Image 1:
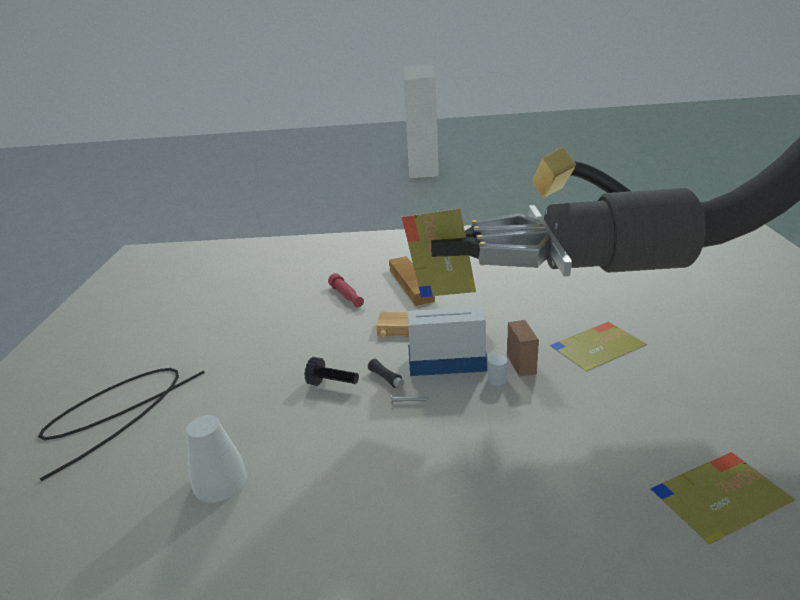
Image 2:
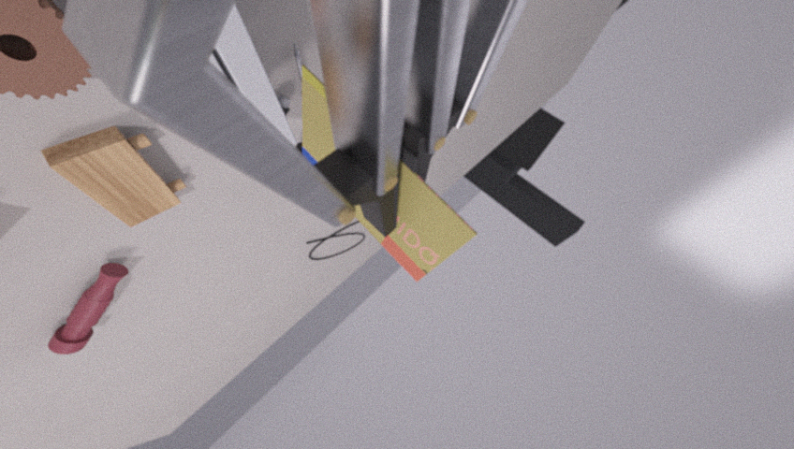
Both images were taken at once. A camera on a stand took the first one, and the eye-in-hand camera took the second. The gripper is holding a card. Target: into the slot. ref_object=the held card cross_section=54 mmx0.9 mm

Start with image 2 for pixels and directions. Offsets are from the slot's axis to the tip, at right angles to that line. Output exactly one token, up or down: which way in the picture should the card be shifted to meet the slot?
down
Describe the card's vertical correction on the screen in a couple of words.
Move it down
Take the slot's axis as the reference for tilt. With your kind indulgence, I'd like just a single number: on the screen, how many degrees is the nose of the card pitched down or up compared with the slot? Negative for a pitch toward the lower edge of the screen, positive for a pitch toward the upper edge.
+3°
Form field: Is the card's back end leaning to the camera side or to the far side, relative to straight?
The back end leans 9° to the far side.
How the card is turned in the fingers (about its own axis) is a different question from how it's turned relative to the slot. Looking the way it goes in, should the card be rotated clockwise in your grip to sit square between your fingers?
No
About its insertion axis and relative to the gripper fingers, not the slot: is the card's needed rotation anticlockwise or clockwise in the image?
anticlockwise
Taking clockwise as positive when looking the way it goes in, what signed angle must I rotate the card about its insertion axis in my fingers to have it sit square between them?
-13°
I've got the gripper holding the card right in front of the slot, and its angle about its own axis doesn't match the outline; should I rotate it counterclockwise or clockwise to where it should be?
Rotate it 13° counterclockwise.
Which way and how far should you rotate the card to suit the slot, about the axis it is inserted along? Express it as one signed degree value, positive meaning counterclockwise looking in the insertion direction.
+13°
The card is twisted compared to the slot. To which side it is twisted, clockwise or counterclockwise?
Clockwise
